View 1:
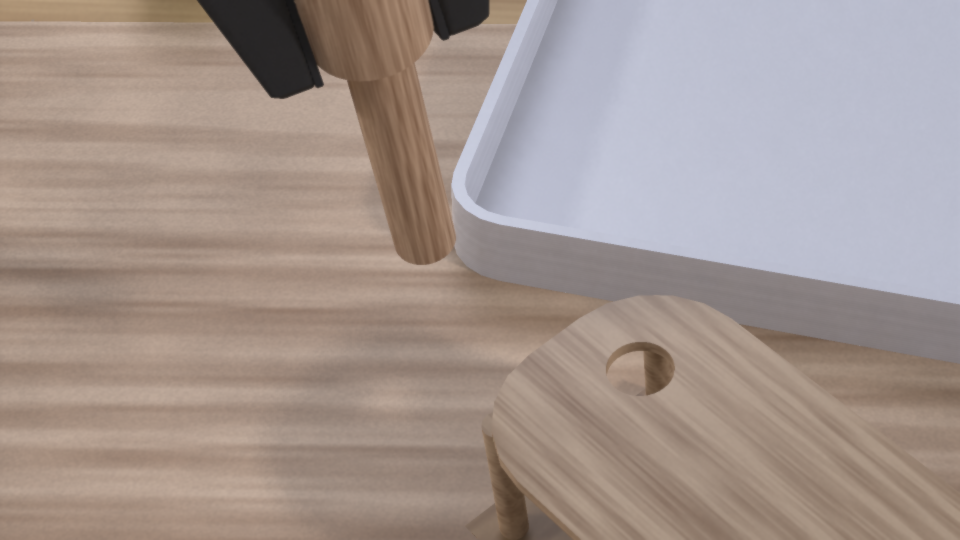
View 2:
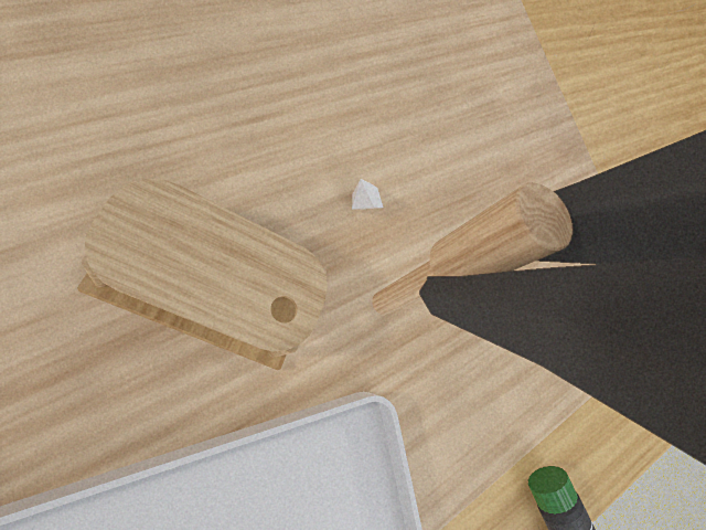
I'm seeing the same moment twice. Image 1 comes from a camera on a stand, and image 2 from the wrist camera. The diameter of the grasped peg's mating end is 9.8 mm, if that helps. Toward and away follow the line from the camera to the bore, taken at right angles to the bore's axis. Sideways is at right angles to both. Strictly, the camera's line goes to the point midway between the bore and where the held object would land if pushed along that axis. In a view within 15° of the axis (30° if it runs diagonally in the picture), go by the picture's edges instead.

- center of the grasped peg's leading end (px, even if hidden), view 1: (425, 242)
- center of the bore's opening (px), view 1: (640, 368)
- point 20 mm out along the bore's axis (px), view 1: (635, 285)
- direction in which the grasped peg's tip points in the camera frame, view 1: [0.14, 0.60, 0.79]
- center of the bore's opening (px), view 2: (284, 309)
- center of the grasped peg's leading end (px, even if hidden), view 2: (382, 303)
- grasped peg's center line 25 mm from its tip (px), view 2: (416, 285)
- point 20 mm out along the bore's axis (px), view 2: (299, 300)
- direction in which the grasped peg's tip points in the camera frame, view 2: [-0.40, 0.33, 0.85]
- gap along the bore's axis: 15 mm
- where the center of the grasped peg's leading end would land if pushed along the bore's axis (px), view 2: (365, 309)
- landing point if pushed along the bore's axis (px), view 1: (437, 304)
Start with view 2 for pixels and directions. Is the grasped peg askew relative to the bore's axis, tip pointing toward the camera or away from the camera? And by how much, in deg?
2° toward
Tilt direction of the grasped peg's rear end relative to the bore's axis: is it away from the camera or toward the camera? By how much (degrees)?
2° away
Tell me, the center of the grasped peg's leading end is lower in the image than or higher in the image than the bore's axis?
lower
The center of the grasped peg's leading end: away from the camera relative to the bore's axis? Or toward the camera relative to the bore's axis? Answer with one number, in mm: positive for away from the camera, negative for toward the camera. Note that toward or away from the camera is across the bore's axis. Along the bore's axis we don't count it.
+33
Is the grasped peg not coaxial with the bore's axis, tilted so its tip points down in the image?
yes
